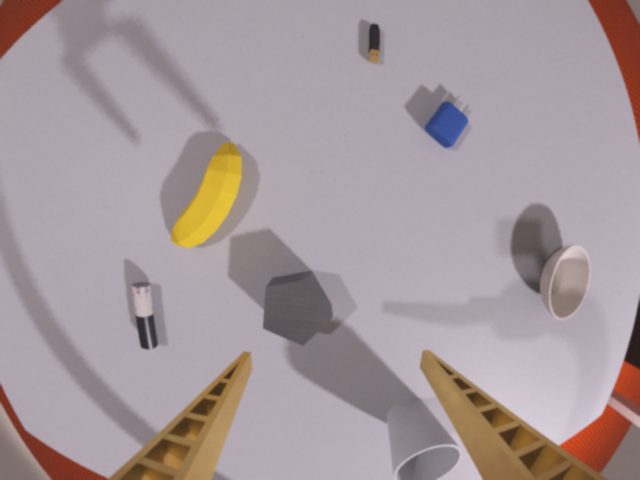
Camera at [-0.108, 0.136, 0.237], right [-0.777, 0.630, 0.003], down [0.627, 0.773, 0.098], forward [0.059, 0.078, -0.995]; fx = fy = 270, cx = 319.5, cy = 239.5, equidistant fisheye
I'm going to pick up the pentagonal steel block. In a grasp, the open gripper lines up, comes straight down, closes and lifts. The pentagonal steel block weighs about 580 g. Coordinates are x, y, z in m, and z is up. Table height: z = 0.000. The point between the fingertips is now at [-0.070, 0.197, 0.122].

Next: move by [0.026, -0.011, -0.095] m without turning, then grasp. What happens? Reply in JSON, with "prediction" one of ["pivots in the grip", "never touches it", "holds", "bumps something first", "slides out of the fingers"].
{"prediction": "holds"}
